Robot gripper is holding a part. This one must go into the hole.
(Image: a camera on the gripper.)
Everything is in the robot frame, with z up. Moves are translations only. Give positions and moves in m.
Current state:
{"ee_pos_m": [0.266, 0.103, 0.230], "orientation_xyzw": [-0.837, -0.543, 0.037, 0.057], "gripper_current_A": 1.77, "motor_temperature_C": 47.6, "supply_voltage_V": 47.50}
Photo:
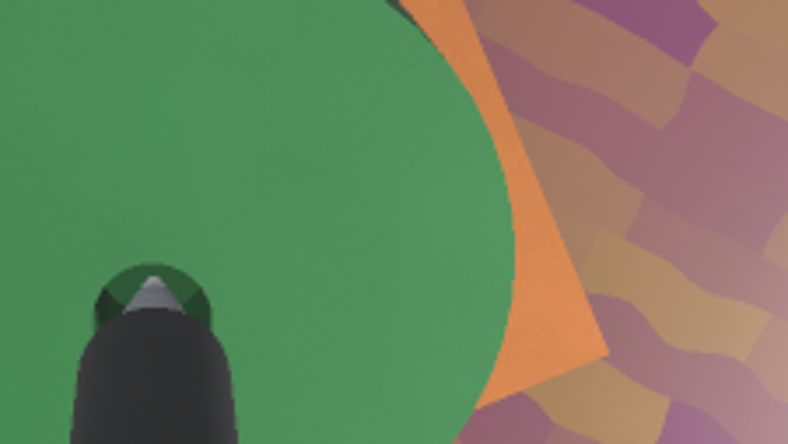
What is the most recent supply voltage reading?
47.50 V
